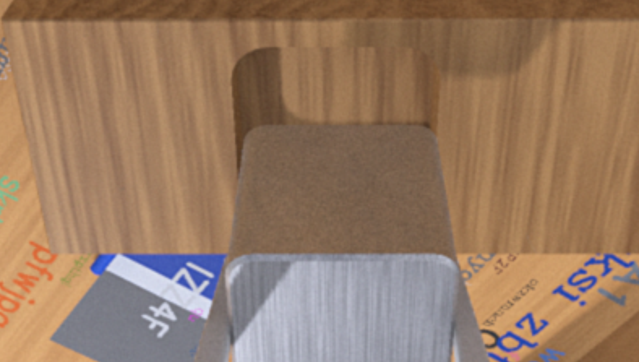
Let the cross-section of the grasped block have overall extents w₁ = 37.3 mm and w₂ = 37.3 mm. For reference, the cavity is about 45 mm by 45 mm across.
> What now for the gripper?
It's lined up and straight, so guide it straight in.
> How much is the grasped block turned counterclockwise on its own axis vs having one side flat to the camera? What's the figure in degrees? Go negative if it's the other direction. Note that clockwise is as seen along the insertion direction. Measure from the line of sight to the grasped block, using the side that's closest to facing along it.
-0.6
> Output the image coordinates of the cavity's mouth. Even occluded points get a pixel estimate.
x=335, y=135
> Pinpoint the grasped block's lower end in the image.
x=340, y=199
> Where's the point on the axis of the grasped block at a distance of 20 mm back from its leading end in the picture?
x=341, y=269
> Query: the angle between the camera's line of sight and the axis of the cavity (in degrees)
35.0°
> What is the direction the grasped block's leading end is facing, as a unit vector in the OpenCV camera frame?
[0.00, -0.52, 0.86]
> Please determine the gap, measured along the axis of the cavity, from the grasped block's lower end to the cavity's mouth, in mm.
23.7 mm
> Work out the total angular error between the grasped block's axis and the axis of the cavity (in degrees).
0.1°
